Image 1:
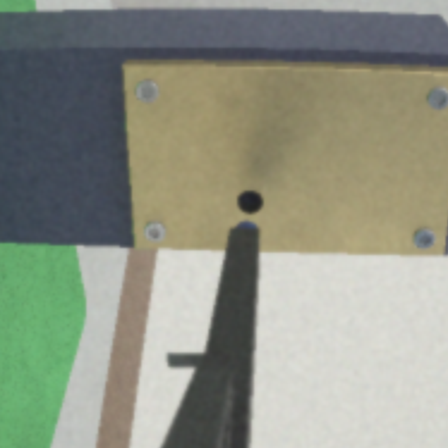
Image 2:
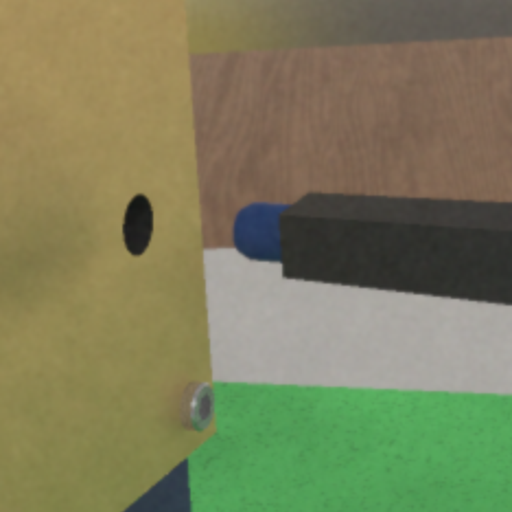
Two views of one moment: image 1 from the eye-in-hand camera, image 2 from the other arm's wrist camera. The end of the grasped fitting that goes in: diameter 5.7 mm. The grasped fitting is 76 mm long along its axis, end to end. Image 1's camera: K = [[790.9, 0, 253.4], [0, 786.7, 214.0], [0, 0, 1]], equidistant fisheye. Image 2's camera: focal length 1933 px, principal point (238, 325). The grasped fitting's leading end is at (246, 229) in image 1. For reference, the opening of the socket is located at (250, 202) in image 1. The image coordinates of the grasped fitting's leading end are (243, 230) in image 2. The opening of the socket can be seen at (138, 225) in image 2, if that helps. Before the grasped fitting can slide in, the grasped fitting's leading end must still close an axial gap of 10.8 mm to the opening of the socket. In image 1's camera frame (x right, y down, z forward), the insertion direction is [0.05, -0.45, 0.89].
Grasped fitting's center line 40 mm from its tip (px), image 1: (233, 336)
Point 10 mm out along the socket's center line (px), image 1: (247, 222)
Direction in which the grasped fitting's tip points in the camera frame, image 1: [0.05, -0.45, 0.89]
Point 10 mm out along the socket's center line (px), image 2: (228, 232)
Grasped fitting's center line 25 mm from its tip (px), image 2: (488, 251)
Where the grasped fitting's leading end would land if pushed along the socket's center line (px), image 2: (145, 221)
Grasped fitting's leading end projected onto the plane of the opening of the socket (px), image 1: (249, 207)

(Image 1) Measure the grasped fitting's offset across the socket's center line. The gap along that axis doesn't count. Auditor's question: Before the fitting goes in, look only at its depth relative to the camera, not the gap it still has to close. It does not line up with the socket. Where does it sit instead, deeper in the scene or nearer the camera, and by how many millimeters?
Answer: Deeper in the scene, 1 mm
